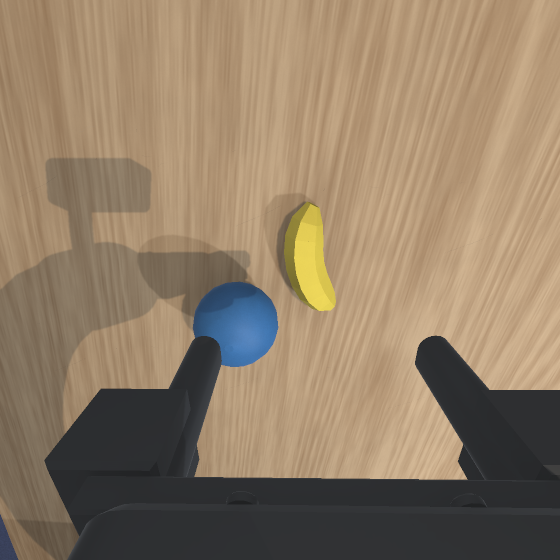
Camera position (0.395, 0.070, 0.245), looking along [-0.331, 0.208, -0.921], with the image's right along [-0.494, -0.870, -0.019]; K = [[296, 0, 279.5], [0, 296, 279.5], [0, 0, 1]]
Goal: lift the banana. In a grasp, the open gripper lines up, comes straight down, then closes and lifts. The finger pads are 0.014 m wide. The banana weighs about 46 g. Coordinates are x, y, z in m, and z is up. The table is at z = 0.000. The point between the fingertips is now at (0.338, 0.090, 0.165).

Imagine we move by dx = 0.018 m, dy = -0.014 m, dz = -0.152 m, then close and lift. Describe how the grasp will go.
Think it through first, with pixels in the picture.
Open fingertips: (263, 206) and (345, 205)
Their height above the table: 0.014 m
Way in: clear.
The fingers overlap it by 0.005 m from their tips.
They meet a corner or a slope.
That's too steep for friction to hold.
Answer: It slips out as the fingers close.
